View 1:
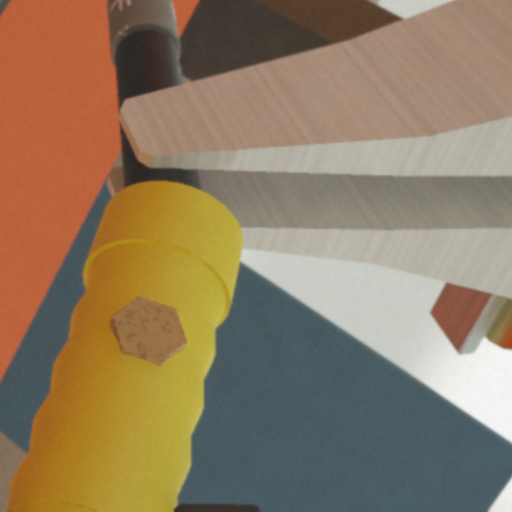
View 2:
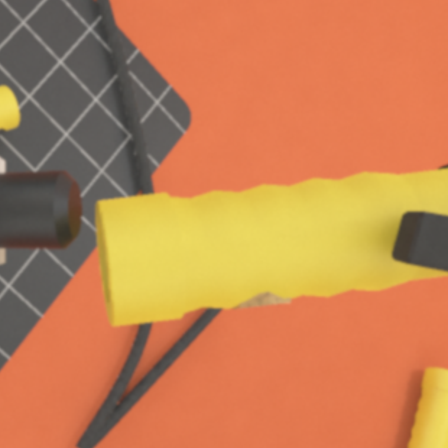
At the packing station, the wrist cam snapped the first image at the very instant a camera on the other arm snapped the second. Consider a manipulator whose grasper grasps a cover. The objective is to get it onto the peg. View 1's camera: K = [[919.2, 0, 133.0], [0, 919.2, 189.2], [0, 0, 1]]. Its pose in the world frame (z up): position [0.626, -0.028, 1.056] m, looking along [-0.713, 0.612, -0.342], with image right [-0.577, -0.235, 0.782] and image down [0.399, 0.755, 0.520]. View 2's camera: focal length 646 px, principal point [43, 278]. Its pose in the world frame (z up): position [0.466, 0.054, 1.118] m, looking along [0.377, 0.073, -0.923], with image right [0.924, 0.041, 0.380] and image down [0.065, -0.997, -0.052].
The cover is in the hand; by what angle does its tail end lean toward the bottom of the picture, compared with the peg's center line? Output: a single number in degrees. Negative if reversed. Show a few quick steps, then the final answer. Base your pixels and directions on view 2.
Leading end at [103, 264]
50 mm back along its center line: [380, 230]
If it were straight, that would be at [414, 267]
The difference has a component of 35.4 px toward the top of the picture
At about 5.94 px/mm, that's 35.4 / 5.94 = 6.0 mm
Its tail end leans asin(6.0 / 50) = 7° that way, so its leading end points toward the bottom of the picture
So: -7

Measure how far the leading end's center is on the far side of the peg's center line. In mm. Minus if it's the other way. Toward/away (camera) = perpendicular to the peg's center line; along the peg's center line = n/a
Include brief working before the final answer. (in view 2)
View 2: leading end at [103, 264], peg at [75, 209]
View 1: leading end at [172, 231], peg at [170, 254]
Let g be the gap along the axis, d the offset away from view 2's camera, and s the offset downward in view 2
s ≈ 9.8 mm
In view 2 it looks 5.0 mm out along the axis: 0.97 g + 0.25 d - 0.01 s = 5.0
In view 1 it looks 0.8 mm across the axis (right is positive): -0.98 d + 0.21 s = 0.8
Solving: g = 4.9 mm, d = 1.3 mm
So: 1.3

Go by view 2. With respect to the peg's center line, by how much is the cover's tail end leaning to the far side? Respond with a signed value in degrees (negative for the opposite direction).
16

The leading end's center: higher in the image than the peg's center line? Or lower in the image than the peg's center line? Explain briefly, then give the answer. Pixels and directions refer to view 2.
Leading end at [103, 264], peg at [75, 209]
Gap along the axis ≈ 4.9 mm
Pushed straight on, it lands at [77, 263]
Its miss has a component of 54.0 px toward the bottom of the picture
Scale that way ≈ 5.5 px/mm
Offset = 54.0 / 5.5 = 9.8 mm
So: Lower
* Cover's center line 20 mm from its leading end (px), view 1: [144, 331]
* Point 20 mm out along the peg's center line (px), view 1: [181, 344]
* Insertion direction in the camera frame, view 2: [-0.95, -0.02, 0.30]
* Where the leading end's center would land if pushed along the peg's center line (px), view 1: [170, 211]

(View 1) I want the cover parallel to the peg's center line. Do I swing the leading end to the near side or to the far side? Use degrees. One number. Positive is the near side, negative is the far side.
-3

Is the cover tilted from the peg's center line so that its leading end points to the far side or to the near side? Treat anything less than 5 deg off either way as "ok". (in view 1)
ok
